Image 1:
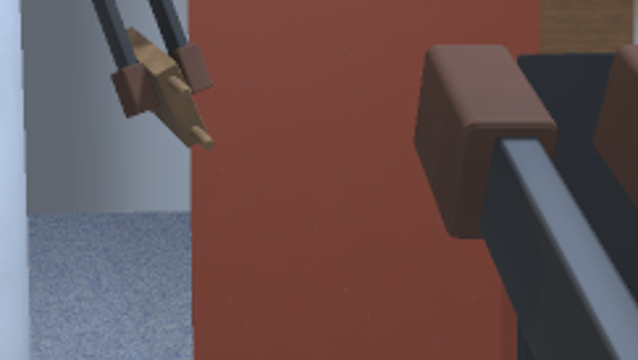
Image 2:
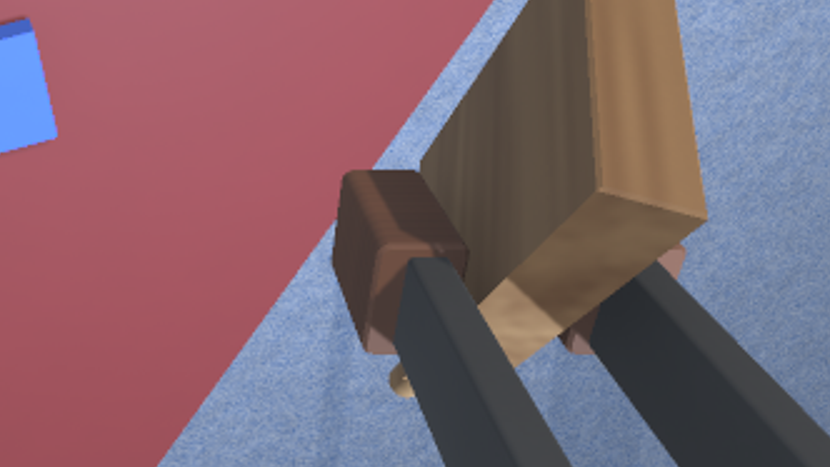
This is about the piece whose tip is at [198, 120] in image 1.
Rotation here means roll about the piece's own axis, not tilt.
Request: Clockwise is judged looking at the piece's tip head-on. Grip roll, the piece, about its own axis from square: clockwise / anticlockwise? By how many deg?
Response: 15° anticlockwise

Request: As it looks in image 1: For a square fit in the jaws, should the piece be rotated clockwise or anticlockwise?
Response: clockwise
